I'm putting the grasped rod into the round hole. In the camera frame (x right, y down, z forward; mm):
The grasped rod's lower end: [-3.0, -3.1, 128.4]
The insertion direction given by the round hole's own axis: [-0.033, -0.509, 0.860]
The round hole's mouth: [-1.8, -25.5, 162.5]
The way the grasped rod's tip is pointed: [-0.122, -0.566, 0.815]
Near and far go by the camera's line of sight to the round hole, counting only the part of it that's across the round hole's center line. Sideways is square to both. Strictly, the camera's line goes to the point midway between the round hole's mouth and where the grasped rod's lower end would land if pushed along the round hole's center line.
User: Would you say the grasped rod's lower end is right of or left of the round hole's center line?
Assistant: Left

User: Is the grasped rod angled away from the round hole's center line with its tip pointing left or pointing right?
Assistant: Left

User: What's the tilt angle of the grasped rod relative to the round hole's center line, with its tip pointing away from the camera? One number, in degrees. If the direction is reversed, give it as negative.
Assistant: -4

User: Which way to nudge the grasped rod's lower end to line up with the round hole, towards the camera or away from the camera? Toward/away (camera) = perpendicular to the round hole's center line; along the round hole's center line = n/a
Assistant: Towards
